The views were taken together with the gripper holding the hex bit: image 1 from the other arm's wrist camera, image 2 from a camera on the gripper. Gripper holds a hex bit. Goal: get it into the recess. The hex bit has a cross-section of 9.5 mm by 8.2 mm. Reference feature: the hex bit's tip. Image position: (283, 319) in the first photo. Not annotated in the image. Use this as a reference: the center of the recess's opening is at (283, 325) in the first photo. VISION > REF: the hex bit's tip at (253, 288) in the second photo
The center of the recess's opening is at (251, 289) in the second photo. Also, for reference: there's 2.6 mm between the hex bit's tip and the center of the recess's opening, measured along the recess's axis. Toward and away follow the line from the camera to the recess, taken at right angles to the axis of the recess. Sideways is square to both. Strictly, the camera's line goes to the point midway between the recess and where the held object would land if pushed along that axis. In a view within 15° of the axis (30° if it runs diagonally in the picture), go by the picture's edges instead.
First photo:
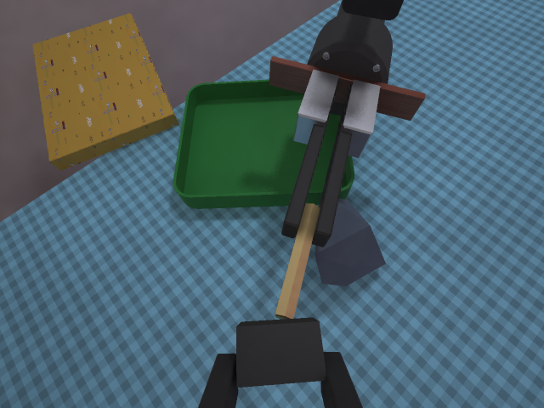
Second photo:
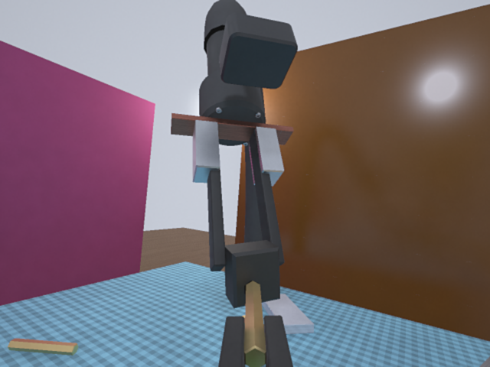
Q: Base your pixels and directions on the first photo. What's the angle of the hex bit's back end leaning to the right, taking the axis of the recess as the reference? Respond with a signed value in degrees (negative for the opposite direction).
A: 20.1
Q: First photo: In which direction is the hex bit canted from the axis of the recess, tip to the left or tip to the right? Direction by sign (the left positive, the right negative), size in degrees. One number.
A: 20.1
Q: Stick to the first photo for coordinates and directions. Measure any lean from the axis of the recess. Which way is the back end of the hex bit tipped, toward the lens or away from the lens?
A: Away from the lens
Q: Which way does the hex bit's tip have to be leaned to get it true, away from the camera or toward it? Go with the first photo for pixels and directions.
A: Away
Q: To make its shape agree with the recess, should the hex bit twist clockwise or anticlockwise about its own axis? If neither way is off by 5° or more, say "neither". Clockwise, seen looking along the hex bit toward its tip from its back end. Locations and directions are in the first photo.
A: neither
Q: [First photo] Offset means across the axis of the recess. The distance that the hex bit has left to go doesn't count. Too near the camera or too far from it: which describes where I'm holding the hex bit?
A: Too near the camera.
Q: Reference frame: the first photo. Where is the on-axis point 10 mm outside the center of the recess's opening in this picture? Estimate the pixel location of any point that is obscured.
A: (281, 302)
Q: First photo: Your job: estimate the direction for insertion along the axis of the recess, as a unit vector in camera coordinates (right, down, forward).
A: [0.07, 0.87, -0.50]
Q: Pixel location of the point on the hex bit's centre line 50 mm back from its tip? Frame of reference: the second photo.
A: (254, 342)
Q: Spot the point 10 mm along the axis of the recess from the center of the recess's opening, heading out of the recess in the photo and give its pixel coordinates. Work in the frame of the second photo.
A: (257, 296)
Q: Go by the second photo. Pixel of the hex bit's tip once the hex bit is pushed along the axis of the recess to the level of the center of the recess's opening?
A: (251, 286)
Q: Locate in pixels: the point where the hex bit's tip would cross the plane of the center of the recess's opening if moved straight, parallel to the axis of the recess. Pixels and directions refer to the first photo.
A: (283, 325)
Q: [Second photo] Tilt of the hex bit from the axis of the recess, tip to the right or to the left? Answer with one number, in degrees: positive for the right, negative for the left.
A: 15.9
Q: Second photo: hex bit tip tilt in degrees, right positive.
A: 15.9
